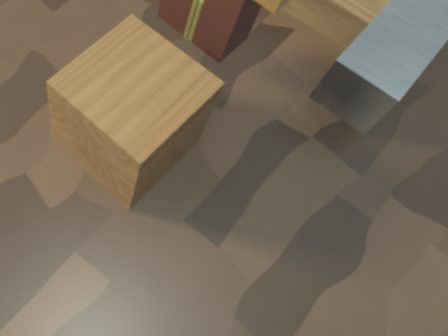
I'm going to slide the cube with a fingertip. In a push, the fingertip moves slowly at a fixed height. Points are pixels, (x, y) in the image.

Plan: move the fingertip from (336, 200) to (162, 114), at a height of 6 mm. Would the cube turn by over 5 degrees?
Yes.
